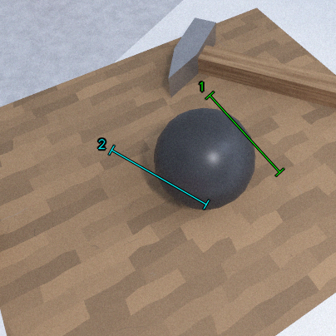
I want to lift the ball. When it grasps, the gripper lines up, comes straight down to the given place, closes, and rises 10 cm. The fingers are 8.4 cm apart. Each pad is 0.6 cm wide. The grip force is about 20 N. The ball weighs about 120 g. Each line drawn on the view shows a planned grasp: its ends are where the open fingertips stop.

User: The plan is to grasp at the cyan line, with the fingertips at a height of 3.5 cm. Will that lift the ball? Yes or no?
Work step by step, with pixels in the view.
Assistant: Open fingertips: (111, 150) and (206, 204)
Way in: a finger hits the ball at (208, 190).
Answer: No
